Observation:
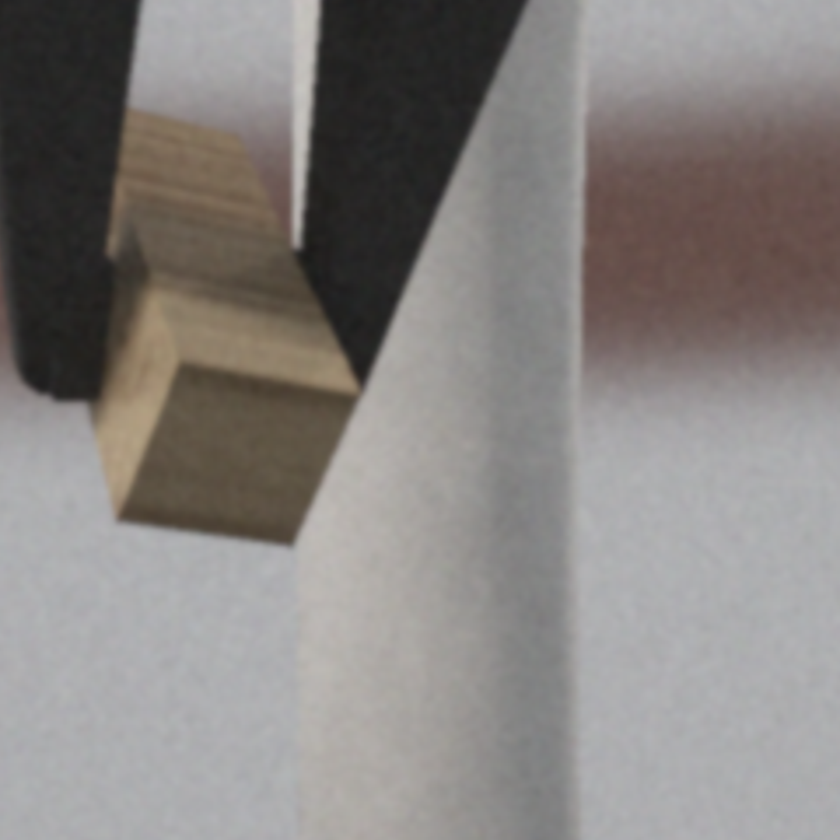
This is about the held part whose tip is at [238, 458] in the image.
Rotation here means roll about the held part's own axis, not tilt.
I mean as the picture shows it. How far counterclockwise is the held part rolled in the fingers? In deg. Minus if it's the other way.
-10

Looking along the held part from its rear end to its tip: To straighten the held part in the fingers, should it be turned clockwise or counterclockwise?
Clockwise
